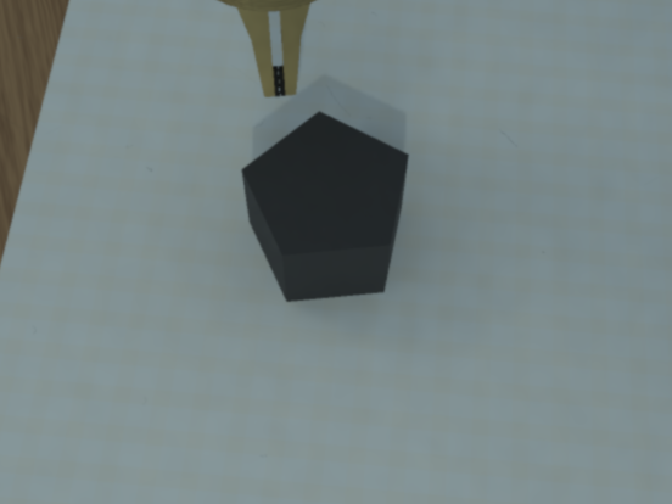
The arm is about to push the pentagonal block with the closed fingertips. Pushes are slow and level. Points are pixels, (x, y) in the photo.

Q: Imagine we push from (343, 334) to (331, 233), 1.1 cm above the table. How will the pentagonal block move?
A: It slides along with almost no turn.
